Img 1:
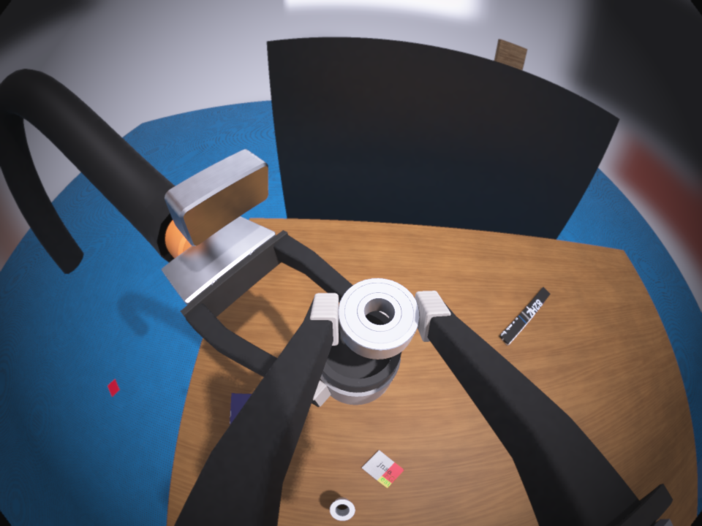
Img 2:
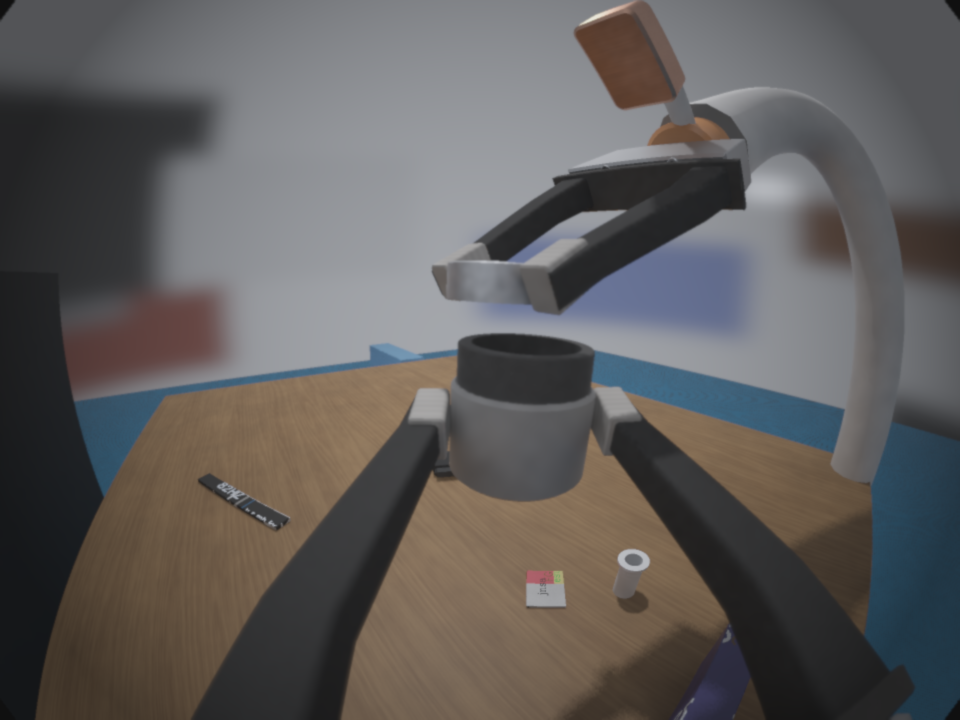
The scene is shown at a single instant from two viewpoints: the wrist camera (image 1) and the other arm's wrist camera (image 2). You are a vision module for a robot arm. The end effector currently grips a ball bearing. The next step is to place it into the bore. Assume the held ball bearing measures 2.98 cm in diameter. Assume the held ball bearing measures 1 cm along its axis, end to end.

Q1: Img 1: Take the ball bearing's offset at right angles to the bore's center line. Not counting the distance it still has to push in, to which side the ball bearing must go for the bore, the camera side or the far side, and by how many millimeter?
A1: To the camera side, 5 mm.

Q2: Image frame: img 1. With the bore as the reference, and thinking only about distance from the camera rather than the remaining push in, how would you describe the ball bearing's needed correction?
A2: Closer to the camera

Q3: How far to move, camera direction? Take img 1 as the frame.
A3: 5 mm toward the camera.

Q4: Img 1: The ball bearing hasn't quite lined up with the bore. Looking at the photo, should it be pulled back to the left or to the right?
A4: It should be pulled back to the left.
